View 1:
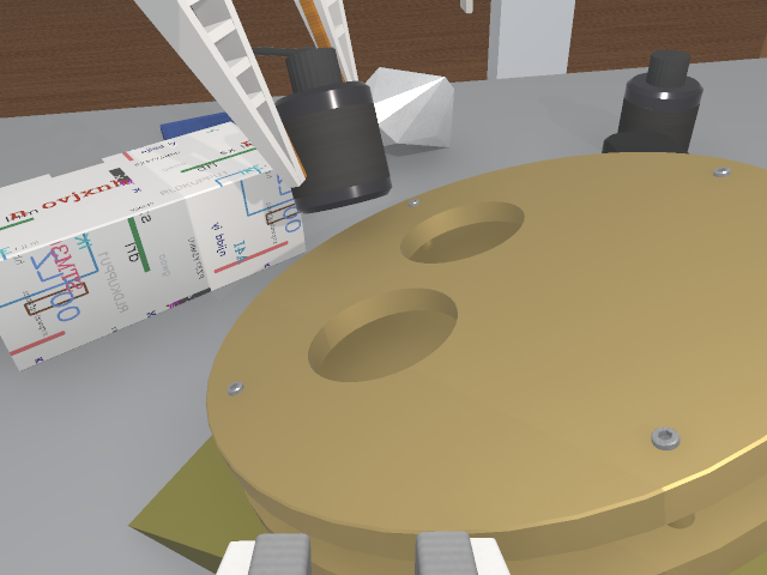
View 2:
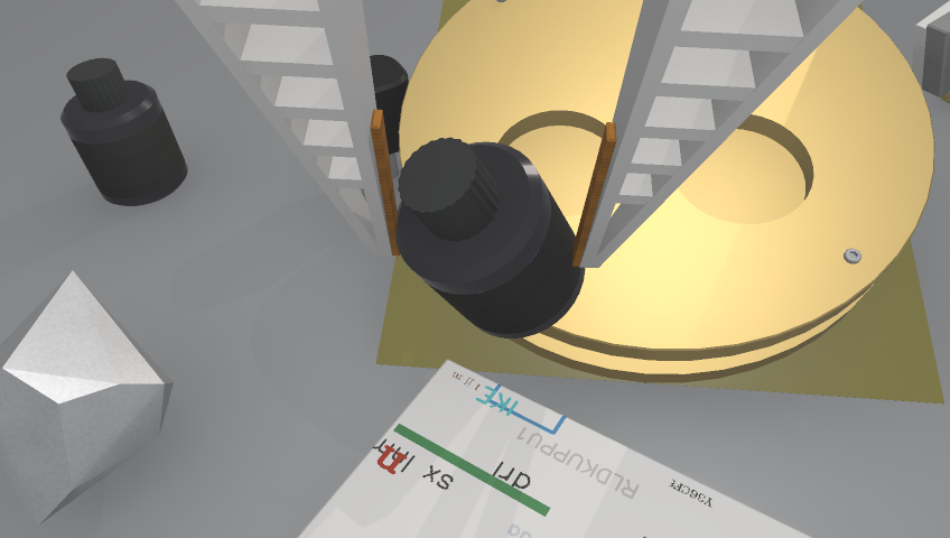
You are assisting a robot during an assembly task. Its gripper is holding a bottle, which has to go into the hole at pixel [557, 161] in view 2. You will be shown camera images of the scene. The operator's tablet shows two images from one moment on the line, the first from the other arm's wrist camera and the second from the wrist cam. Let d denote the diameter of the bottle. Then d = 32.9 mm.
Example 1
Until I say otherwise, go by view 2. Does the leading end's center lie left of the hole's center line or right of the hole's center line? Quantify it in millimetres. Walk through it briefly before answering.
Leading end at (521, 277), hole at (557, 161)
Gap along the axis ≈ 9.7 mm
Pushed straight in, it lands at (523, 295)
Its miss has a component of 39.6 px left
Scale that way ≈ 3.71 px/mm
Offset = 39.6 / 3.71 = 10.7 mm
So: 10.7 mm left
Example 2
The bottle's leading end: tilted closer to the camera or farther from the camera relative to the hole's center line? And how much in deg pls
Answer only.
2° farther
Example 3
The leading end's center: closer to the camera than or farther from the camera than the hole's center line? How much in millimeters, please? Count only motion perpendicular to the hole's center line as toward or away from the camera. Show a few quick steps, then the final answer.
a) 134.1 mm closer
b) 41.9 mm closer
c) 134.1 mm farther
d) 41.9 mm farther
View 2: leading end at (521, 277), hole at (557, 161)
View 1: leading end at (345, 203), hole at (460, 230)
Let g be the gap along the axis, d the offset away from view 2's camera, and s the offset to the right in view 2
s ≈ -10.7 mm
In view 2 it looks -28.0 mm out along the axis: 0.6 g + 0.8 d + 0.04 s = -28.0
In view 1 it looks 19.7 mm out along the axis: 0.91 g - 0.16 d - 0.37 s = 19.7
Solving: g = 9.9 mm, d = -41.9 mm
So: b
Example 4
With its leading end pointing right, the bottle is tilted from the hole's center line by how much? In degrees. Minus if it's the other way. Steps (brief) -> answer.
Leading end at (521, 277)
30 mm back along its center line: (474, 220)
If it were straight, that would be at (515, 210)
The difference has a component of 40.9 px left
At about 4.79 px/mm, that's 40.9 / 4.79 = 8.5 mm
Its tail end leans asin(8.5 / 30) = 16° that way, so its leading end points right
So: +16
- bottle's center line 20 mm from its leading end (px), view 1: (331, 143)
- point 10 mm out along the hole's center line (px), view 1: (451, 200)
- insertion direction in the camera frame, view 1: [0.31, 0.84, 0.44]
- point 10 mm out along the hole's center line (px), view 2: (557, 138)
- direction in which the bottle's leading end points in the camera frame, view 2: [0.38, 0.41, 0.83]
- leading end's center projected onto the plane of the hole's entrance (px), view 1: (355, 229)
